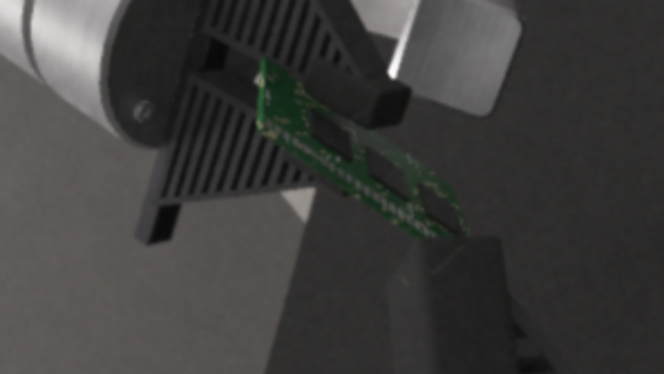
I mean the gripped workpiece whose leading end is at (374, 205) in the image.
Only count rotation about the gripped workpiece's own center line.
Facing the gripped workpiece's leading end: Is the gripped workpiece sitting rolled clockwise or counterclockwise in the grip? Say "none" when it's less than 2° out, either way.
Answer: clockwise

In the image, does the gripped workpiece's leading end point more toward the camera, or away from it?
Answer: toward
